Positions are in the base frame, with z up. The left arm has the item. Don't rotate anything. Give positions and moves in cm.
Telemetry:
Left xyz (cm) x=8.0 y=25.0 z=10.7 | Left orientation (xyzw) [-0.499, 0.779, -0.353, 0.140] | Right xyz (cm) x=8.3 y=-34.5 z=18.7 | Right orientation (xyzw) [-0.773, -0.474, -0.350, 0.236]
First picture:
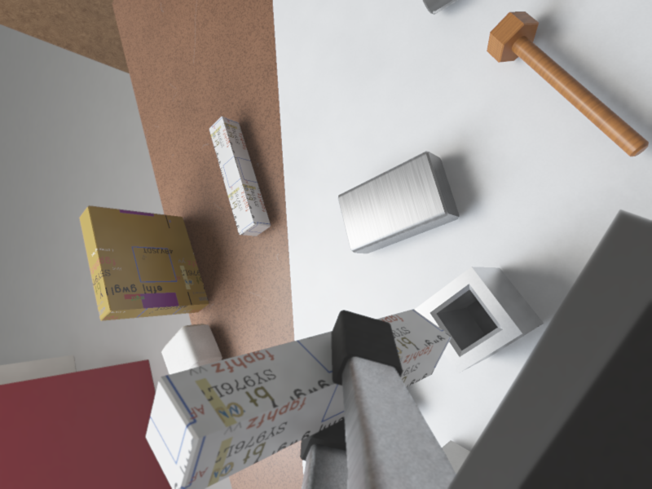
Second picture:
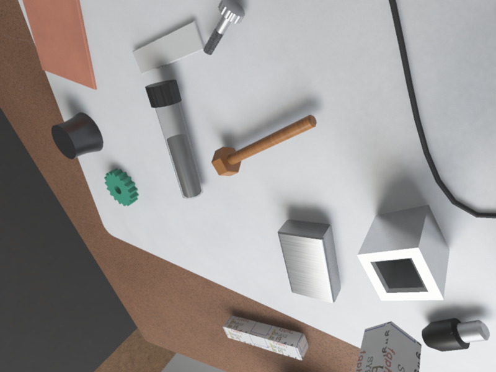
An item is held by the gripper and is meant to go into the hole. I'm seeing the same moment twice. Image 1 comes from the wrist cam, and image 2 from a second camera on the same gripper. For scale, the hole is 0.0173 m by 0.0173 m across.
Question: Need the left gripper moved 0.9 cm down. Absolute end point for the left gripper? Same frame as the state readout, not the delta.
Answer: x=8.0 y=25.0 z=9.8
